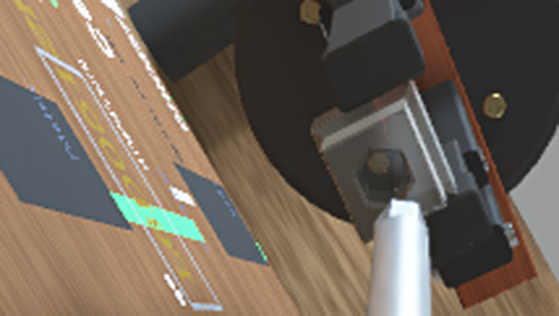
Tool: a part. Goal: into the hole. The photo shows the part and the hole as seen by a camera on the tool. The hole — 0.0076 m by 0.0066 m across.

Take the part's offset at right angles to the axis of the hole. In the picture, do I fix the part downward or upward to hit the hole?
Fix it upward in the picture.
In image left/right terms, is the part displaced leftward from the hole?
No
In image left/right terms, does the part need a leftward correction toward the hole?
Yes
